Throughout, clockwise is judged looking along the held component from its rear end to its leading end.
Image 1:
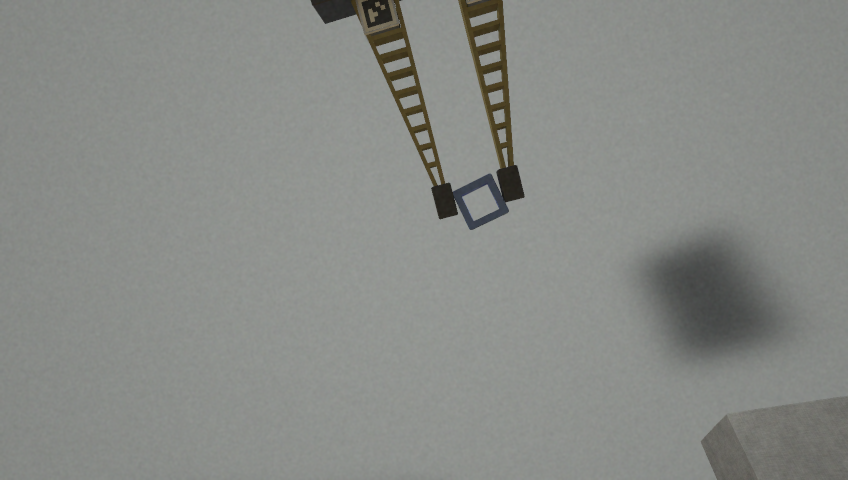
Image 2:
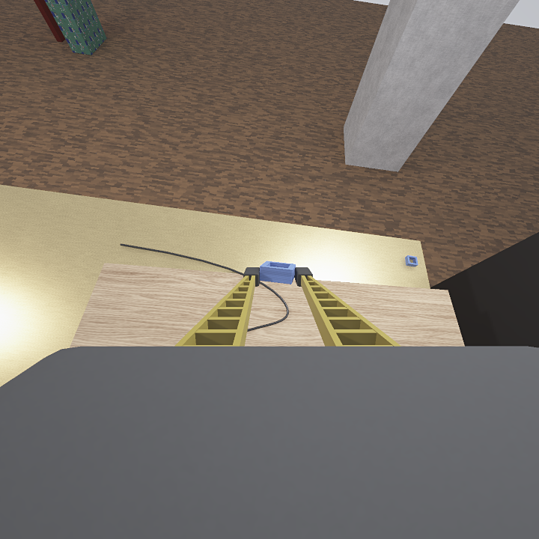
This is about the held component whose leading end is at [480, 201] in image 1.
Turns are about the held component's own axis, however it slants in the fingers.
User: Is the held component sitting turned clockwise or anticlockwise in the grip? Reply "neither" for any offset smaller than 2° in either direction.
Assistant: Clockwise
